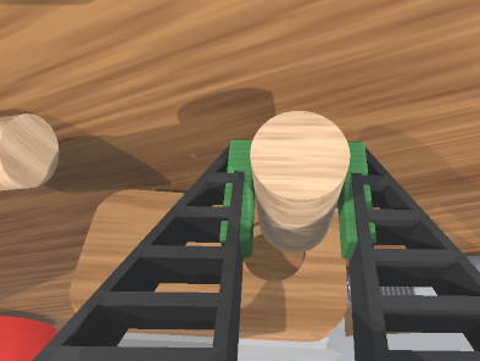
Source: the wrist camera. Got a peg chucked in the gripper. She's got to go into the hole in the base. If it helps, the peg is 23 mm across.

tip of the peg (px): x=294, y=216
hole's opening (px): x=273, y=247
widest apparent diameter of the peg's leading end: 71 px
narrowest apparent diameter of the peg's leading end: 69 px
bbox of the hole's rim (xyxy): [241, 217, 305, 281]
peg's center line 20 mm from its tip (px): x=296, y=193
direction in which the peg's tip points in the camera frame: [-0.02, 0.52, 0.85]
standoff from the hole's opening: 23.1 mm
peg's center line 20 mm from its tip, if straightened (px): x=300, y=187
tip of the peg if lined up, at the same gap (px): x=277, y=221
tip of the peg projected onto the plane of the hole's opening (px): x=288, y=243
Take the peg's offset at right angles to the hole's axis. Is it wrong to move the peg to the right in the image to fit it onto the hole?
Yes
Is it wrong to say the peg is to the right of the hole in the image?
No
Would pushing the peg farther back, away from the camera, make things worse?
Yes
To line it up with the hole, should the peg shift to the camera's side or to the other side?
the camera's side
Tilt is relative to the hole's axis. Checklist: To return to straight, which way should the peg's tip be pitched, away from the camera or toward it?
The tip should be pitched 6° toward the camera.
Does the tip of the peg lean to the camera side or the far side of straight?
It leans to the far side, by 6°.
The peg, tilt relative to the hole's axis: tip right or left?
right
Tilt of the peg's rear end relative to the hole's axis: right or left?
left
